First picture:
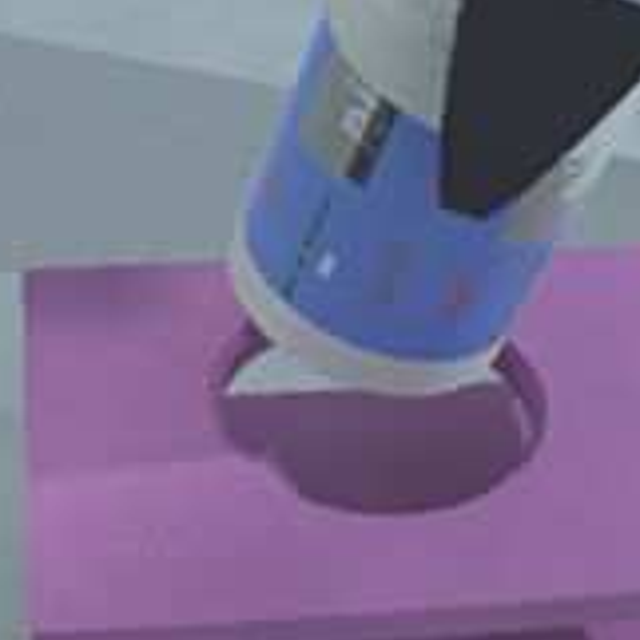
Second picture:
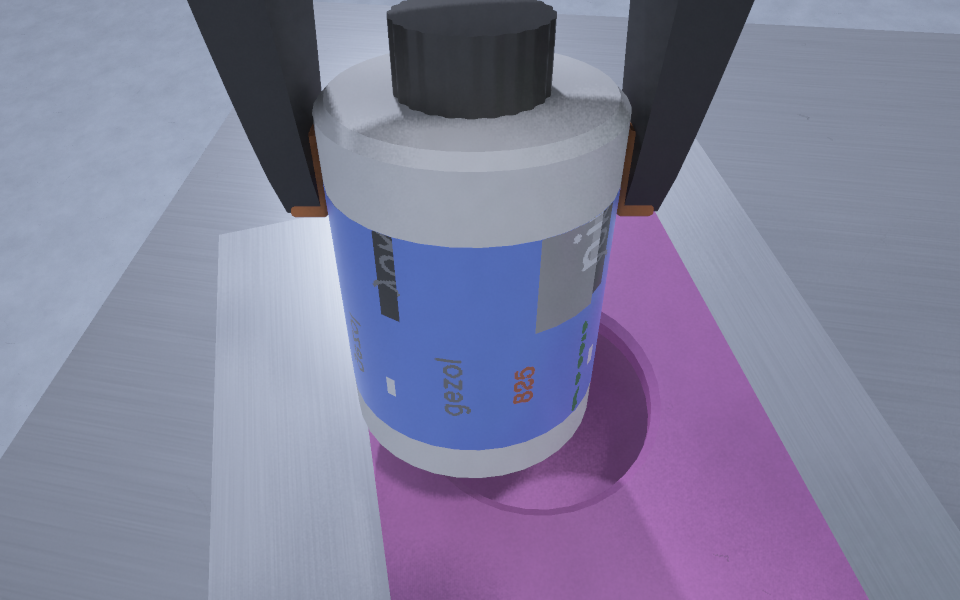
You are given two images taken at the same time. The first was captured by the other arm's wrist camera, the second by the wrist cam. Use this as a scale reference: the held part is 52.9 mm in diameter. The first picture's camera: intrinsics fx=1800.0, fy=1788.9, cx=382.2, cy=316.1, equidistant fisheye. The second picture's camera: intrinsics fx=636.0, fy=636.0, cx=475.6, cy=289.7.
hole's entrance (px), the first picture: [378, 396]
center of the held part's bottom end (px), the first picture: [363, 295]
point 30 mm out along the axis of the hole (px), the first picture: [391, 263]
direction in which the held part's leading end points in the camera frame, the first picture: [-0.34, 0.69, 0.64]
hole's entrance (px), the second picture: [535, 391]
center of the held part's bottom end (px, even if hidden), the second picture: [473, 388]
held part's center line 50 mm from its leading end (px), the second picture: [472, 202]
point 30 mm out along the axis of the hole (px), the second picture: [537, 326]
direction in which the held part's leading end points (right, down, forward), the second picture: [0.00, 0.79, 0.61]
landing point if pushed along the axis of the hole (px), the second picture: [476, 409]
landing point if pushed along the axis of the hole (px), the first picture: [359, 342]
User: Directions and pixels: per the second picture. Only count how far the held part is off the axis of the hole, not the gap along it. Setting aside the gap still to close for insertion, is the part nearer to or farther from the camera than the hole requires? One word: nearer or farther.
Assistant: nearer
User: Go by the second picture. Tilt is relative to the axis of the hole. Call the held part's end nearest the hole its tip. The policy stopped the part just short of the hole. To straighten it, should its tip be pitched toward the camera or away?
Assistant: Its tip should be pitched away from the camera.
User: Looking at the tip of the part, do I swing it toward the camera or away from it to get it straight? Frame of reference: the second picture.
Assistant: Away
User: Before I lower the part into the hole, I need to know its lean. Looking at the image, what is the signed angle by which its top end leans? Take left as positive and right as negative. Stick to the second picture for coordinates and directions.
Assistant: -3°
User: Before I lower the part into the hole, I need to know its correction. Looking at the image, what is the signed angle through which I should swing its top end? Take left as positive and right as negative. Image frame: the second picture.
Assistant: 3°
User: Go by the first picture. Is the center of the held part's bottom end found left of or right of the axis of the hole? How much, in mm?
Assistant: left, 4.4 mm
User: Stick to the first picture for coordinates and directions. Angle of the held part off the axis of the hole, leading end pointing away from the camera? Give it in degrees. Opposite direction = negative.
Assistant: 3
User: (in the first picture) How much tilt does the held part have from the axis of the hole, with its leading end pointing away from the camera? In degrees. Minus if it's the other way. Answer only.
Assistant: 3
